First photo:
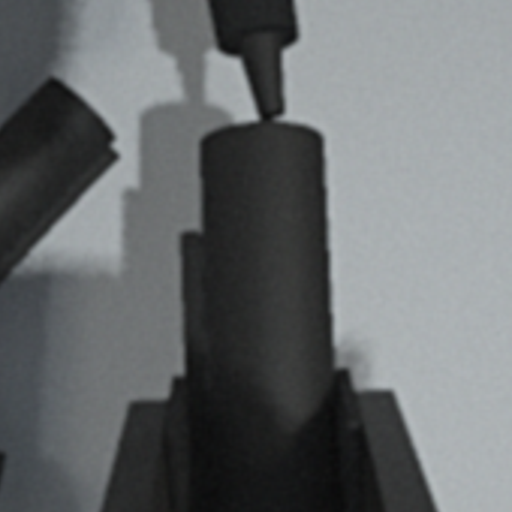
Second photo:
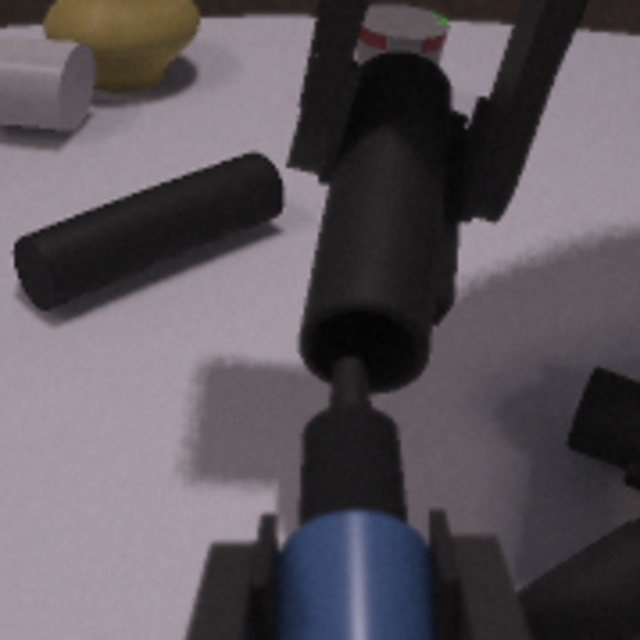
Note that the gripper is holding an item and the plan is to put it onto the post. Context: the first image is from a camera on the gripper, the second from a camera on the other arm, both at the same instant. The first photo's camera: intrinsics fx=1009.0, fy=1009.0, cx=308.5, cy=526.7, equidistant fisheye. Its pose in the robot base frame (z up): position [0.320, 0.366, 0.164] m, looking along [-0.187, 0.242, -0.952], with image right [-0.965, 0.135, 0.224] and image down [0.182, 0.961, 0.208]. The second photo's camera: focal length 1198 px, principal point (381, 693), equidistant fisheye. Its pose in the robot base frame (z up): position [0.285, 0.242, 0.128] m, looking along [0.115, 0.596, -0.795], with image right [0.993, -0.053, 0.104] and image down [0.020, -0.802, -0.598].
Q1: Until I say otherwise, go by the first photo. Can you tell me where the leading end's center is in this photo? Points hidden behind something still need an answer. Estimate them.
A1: (261, 139)
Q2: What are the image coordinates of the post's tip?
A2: (272, 115)
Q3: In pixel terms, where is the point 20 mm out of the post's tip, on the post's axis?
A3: (301, 278)
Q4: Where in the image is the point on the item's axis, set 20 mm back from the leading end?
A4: (268, 306)
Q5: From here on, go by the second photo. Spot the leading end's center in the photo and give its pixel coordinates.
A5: (363, 351)
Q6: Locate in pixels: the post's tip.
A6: (349, 367)
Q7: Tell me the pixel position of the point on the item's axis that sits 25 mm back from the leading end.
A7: (383, 213)
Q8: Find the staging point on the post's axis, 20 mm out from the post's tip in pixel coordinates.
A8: (346, 247)
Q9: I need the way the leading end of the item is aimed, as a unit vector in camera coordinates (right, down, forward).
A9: [-0.09, 0.87, -0.48]
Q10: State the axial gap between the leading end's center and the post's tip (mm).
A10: 2.8 mm
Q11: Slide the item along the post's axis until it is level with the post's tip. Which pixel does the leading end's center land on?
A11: (364, 369)
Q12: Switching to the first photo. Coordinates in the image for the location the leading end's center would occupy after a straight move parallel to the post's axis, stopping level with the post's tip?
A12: (257, 117)
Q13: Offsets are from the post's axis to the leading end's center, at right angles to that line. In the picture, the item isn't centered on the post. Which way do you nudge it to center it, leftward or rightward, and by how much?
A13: Rightward, 1.7 mm
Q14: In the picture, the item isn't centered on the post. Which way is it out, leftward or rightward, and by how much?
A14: Leftward, 1.7 mm
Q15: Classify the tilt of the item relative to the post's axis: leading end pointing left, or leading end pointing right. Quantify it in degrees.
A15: right, 7°
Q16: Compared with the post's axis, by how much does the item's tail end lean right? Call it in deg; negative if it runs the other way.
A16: -7
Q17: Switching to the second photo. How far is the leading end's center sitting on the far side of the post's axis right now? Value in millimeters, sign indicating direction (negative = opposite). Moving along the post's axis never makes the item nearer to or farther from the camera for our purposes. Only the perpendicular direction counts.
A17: 0.4
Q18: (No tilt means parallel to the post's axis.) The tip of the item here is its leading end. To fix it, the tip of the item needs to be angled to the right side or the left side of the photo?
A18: It needs to be angled to the right side.
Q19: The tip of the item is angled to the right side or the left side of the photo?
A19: It is angled to the left side.
